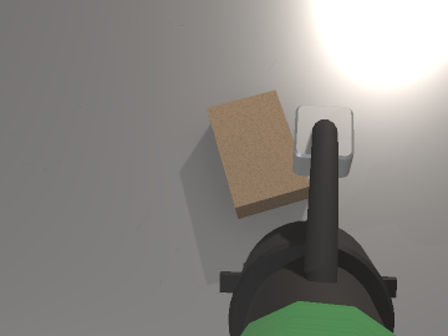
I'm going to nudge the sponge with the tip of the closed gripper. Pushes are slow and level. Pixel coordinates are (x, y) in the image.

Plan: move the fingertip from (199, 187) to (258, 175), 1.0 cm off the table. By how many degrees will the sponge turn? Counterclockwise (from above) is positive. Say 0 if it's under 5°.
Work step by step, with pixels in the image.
In the image, it goes mostly right.
The center of mass is at (257, 153).
The push's line passes below the center of mass.
Pushing right, below the center of mass, turns it counterclockwise.
Answer: 30
